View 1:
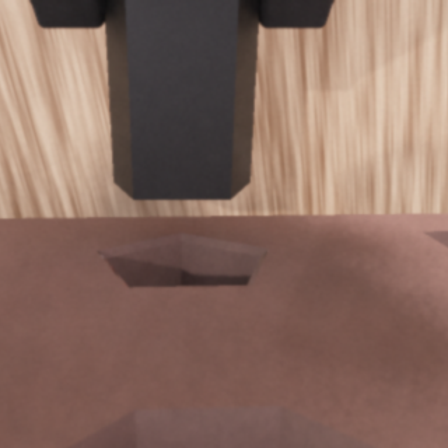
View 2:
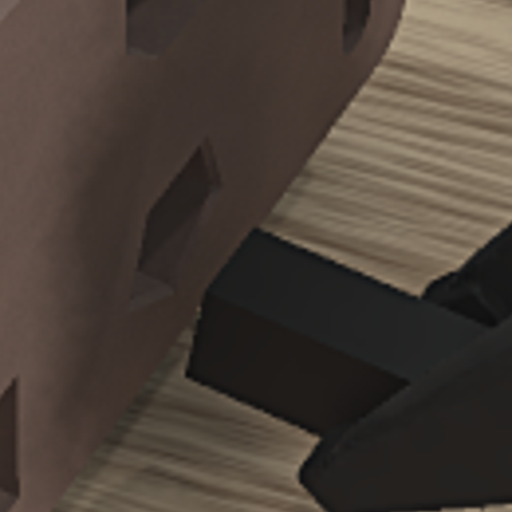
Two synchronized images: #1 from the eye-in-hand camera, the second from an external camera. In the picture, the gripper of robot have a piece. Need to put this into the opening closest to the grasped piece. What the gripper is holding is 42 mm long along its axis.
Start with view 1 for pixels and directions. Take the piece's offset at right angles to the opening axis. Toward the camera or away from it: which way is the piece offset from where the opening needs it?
Away
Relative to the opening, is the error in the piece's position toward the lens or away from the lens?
Away from the lens
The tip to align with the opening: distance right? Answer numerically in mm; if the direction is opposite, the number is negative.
0
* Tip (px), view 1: (181, 186)
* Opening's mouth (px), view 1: (185, 258)
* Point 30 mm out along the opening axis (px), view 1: (185, 1)
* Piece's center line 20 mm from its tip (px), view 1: (181, 31)
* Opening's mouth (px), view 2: (176, 228)
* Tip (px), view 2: (225, 305)
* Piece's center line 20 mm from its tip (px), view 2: (363, 366)
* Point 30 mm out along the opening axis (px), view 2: (386, 319)
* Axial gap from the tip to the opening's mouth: 8 mm
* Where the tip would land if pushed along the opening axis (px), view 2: (174, 283)
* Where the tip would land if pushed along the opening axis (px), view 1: (181, 236)
